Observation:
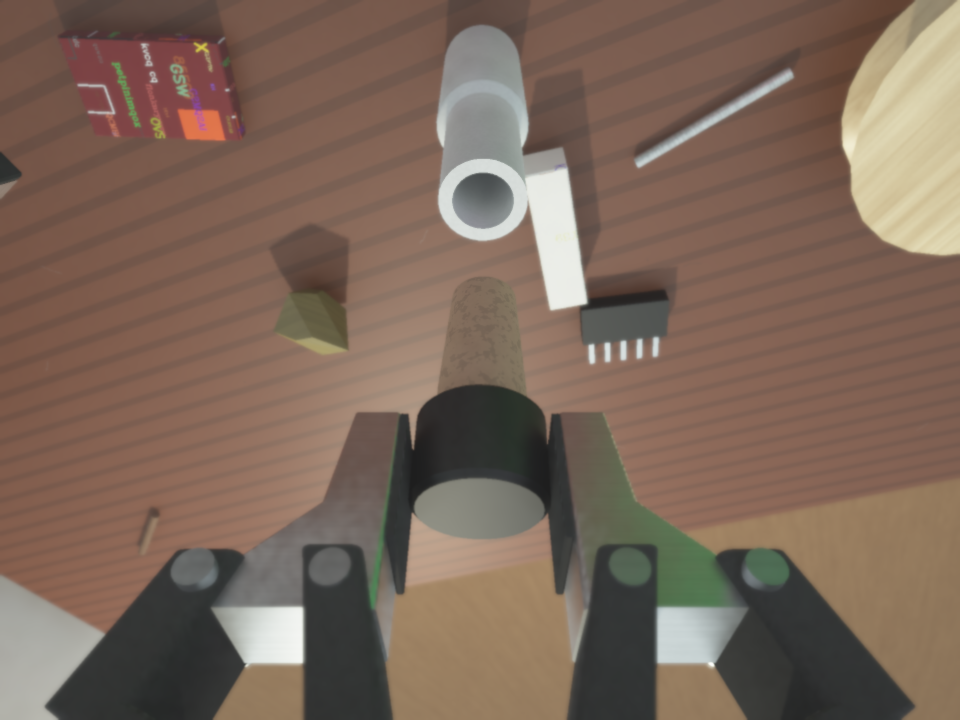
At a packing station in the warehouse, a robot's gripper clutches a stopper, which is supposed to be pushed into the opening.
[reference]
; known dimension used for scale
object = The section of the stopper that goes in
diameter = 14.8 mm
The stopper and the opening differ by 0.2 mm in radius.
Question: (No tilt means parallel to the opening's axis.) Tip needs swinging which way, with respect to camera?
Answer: Away from the camera.

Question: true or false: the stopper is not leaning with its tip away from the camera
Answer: true

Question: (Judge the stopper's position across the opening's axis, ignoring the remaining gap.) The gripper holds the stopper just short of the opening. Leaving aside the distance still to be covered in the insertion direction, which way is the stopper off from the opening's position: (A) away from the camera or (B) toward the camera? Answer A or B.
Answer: B
